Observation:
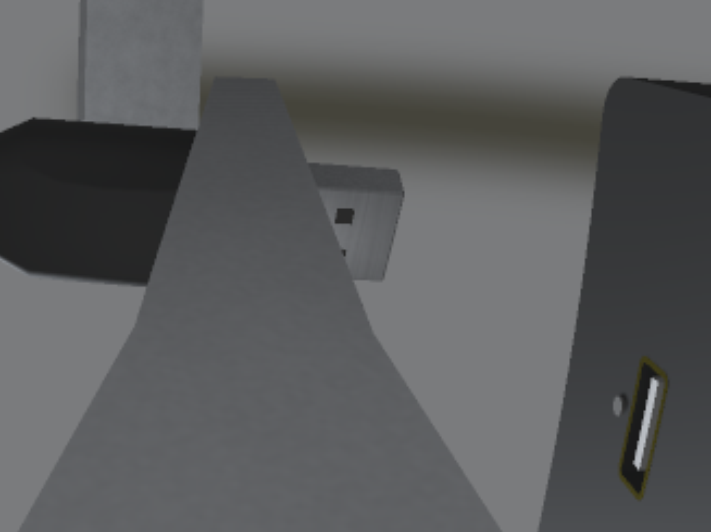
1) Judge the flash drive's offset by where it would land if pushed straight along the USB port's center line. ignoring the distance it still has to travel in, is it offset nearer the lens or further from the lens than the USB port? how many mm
further from the lens, 14.6 mm
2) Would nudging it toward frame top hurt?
Yes
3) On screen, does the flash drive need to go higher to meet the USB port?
No
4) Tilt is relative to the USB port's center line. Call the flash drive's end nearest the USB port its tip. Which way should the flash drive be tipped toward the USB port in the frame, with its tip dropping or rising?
rising
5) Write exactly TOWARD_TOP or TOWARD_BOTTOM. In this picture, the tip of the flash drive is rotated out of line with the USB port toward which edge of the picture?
TOWARD_BOTTOM
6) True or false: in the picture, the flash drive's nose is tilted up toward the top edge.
False
